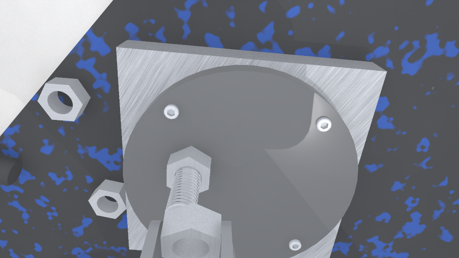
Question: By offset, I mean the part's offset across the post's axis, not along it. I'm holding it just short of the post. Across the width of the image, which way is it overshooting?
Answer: To the right.
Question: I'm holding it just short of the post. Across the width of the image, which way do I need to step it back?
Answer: To the left.
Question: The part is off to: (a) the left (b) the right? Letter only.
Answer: b
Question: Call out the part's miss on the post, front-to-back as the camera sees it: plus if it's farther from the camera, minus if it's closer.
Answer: -5 mm
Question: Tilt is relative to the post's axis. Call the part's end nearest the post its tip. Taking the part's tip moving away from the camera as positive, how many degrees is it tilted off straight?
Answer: -11°
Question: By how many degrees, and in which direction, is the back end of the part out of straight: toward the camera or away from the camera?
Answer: 11°, away from the camera
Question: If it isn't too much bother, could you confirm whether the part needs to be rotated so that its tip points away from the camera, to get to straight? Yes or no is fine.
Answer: Yes
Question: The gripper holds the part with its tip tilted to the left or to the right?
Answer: The tip is tilted to the left.
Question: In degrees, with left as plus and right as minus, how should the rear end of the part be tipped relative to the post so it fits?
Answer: +4°
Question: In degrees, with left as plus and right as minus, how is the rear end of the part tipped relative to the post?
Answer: -4°
